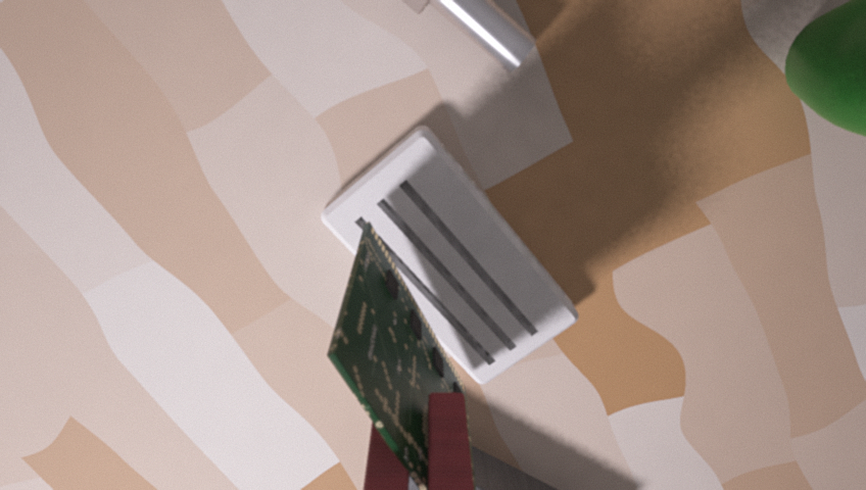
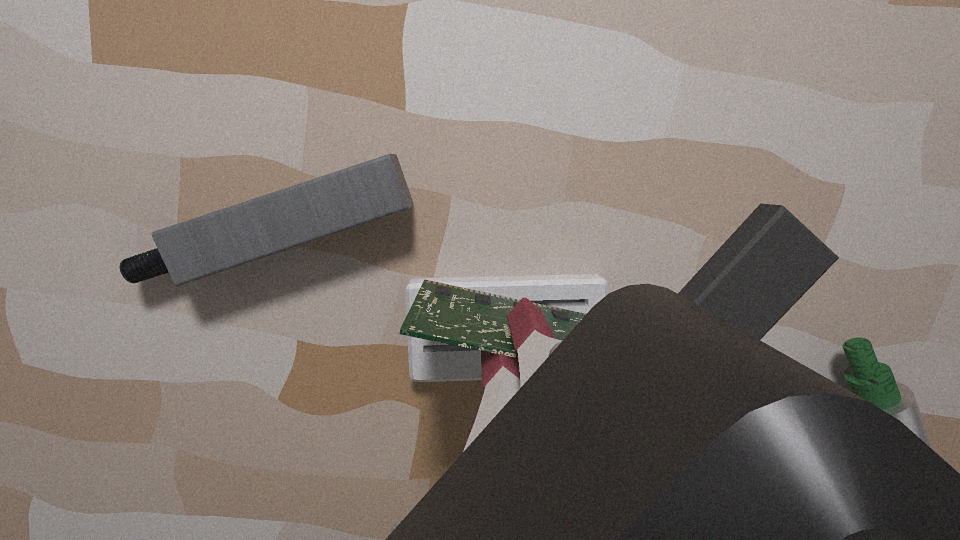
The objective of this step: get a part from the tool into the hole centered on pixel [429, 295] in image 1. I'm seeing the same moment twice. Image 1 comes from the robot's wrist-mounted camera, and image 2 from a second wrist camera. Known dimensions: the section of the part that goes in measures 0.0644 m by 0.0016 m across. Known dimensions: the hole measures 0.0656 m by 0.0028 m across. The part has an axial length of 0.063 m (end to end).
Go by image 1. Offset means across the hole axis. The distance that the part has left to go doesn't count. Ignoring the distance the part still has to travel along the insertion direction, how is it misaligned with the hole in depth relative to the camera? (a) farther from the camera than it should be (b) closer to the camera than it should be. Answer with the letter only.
a

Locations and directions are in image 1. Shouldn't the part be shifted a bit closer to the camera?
Yes

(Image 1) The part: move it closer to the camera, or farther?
Closer

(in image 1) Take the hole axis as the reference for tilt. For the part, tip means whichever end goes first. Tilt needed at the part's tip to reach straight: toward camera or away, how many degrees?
Away, 2°

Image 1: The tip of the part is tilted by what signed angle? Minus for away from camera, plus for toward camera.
+2°

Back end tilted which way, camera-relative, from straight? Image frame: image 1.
Away from the camera.

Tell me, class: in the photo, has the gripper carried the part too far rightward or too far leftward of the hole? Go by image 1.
It has carried it too far leftward.

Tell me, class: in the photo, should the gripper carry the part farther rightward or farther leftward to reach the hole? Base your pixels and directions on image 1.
It should carry it farther rightward.

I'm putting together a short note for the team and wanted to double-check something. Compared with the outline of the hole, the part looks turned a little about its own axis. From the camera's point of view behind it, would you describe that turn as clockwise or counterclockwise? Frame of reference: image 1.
Clockwise

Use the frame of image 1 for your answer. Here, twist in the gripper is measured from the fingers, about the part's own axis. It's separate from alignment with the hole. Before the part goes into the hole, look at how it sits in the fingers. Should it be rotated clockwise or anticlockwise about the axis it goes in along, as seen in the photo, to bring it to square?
It should be rotated clockwise.

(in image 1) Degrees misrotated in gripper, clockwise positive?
-27°
